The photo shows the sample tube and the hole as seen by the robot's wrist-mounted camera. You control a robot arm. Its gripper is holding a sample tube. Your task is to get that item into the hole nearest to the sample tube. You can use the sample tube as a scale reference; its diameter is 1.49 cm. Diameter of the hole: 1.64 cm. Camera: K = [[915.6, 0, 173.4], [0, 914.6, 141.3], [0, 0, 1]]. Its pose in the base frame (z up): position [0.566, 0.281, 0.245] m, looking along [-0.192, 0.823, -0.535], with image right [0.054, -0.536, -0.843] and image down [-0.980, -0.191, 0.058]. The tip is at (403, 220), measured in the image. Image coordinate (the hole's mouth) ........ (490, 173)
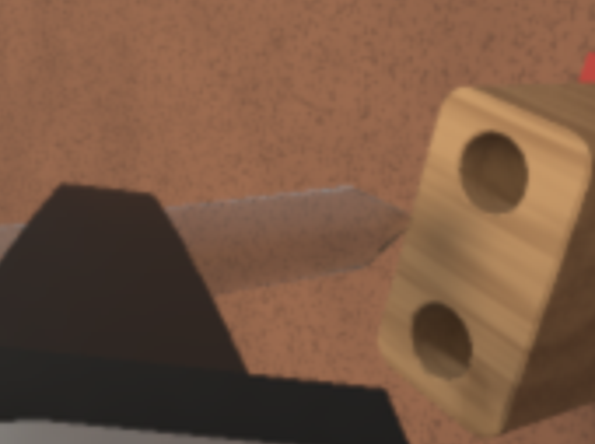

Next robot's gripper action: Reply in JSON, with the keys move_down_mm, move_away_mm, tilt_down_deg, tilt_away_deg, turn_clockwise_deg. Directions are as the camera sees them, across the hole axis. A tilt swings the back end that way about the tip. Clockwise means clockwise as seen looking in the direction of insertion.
{"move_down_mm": -6.7, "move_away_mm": -4.0, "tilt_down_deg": 0, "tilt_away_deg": 0, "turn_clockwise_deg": 0}
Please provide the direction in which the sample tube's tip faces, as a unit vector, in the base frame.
[0.00, 0.00, -1.00]
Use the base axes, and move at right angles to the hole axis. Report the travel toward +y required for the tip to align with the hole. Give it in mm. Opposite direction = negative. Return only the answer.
-1.5
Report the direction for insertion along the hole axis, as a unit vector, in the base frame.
[0.00, 0.00, -1.00]
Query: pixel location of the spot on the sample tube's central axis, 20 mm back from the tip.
(322, 232)
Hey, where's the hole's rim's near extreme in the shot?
(525, 168)
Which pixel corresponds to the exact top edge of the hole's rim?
(483, 132)
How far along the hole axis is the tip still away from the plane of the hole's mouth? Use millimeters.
21.5 mm
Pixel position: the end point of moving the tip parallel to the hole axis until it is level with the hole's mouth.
(479, 209)
